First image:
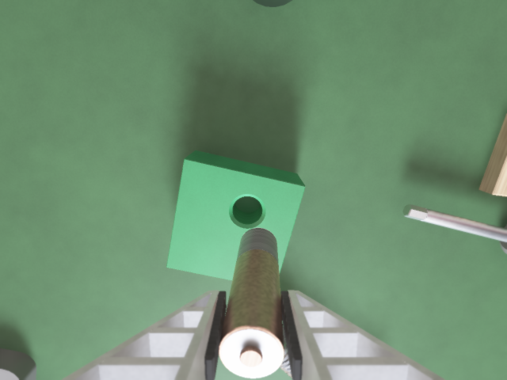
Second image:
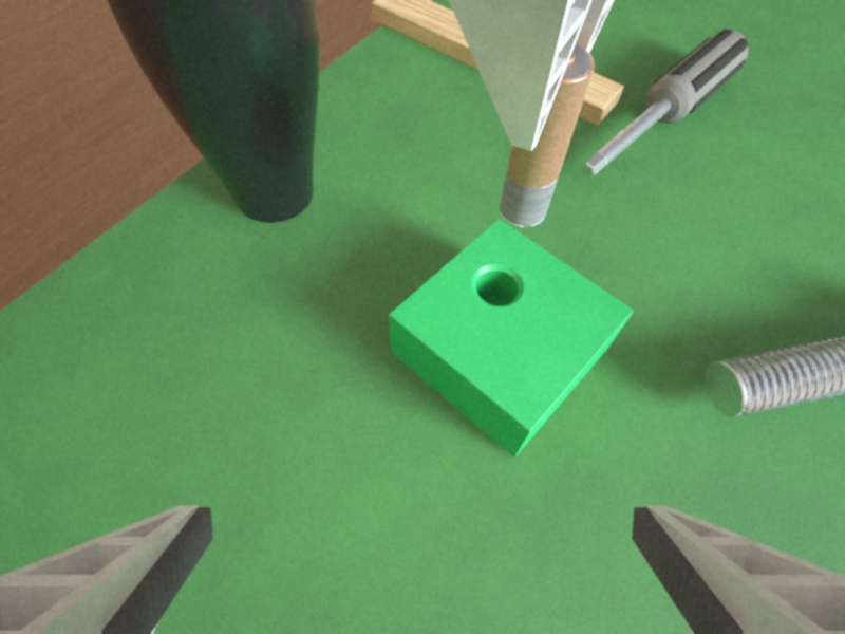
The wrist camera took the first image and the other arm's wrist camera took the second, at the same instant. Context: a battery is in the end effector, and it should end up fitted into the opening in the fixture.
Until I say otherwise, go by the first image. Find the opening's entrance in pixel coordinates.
(247,211)

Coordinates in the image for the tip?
(258,244)

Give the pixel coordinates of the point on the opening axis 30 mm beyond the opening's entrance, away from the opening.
(245,238)

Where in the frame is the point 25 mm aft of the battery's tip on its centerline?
(255,283)

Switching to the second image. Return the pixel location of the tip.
(522,208)

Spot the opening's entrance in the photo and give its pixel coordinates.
(497,285)

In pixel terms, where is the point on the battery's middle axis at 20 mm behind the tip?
(535,160)

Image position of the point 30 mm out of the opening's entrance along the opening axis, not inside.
(512,229)

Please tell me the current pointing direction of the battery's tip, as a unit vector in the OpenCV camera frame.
[-0.01, 0.48, 0.88]

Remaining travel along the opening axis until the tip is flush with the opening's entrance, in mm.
35 mm

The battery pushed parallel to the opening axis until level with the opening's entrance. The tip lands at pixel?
(504,275)

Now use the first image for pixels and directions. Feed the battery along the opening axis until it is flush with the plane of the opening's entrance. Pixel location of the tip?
(257,212)

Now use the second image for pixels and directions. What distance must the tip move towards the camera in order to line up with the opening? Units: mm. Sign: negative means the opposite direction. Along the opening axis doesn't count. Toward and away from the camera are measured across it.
5

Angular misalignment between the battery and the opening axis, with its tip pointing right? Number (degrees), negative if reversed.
0

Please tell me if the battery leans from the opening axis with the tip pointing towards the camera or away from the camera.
away

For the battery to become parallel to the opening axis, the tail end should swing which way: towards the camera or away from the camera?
away

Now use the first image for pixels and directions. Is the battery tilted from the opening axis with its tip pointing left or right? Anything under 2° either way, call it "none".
right

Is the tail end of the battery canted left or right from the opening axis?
left
